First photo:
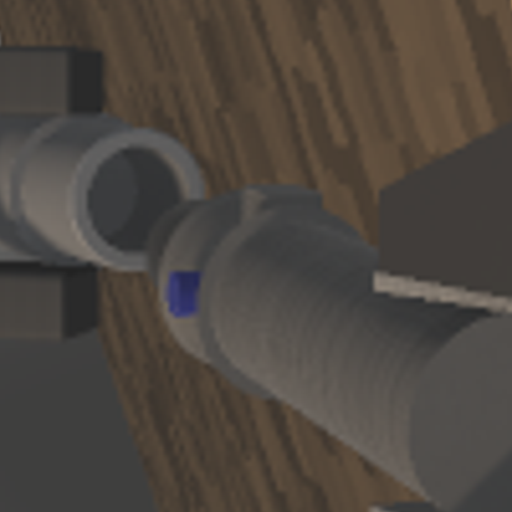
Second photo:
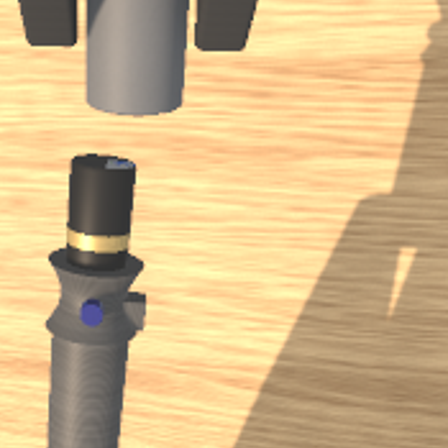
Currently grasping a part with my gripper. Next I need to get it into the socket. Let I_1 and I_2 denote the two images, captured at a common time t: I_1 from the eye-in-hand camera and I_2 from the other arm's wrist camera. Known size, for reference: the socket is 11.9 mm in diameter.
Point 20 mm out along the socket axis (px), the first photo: x=208, y=212
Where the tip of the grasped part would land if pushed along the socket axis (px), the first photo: x=163, y=244
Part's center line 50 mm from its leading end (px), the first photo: x=375, y=348
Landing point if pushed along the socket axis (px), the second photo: x=104, y=97
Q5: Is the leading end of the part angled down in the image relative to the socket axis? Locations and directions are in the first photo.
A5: No
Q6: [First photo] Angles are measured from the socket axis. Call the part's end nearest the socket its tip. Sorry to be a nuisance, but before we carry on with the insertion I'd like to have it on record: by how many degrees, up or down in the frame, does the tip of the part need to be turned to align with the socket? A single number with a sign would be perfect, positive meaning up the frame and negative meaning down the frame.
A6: -4.7°
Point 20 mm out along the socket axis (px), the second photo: x=130, y=226
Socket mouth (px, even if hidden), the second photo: x=134, y=103
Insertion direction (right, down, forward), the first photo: [-0.45, -0.04, 0.89]
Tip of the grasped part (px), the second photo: x=103, y=161
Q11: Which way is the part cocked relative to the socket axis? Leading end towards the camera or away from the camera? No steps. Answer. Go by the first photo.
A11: Away
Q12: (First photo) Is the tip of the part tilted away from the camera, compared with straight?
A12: Yes
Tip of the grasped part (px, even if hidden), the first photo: x=196, y=252
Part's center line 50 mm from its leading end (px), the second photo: x=84, y=420
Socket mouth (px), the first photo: x=139, y=200
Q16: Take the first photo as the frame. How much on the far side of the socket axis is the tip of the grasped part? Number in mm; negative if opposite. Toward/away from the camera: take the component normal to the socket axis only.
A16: 3.9
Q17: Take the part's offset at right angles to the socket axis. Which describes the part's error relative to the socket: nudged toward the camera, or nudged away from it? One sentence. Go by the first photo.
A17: It's nudged away from the camera.
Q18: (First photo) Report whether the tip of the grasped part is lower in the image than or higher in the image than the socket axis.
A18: Lower
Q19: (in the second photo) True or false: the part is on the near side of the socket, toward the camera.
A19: False
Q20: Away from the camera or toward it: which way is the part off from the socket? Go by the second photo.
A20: away
